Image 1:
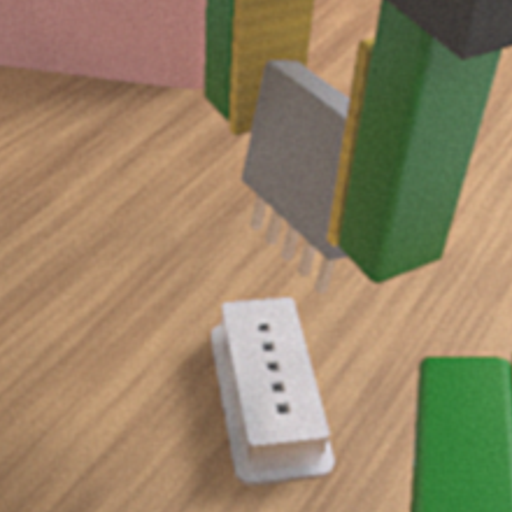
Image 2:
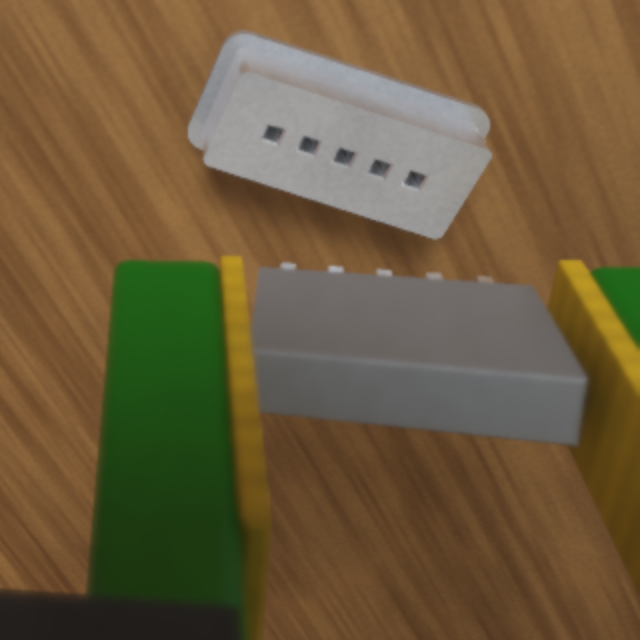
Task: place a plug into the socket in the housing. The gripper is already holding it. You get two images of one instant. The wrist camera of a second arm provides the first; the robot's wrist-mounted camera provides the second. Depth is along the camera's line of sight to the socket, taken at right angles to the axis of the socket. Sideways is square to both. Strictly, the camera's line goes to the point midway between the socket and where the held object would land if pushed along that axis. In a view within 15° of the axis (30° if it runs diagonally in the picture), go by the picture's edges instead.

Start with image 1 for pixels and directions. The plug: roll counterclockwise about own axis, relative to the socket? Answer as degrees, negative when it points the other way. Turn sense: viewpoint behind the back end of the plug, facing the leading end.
20
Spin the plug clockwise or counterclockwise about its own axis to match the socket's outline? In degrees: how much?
20° clockwise
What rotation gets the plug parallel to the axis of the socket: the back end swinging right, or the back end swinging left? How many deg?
6° left
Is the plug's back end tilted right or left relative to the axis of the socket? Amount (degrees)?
6° right
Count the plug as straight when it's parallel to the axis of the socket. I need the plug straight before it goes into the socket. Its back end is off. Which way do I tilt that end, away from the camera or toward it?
Toward the camera.
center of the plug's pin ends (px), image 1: x=286, y=257
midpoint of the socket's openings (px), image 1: x=272, y=365
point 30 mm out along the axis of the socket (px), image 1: x=286, y=252
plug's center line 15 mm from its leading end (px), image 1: x=306, y=178
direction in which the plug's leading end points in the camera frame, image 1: [-0.23, 0.82, 0.53]
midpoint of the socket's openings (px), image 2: x=344, y=158
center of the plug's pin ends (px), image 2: x=383, y=276
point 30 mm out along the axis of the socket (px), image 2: x=385, y=283
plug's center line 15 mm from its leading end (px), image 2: x=394, y=329
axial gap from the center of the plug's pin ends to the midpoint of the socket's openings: 28.7 mm
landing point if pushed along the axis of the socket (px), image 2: x=344, y=157
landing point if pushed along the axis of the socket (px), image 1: x=273, y=365
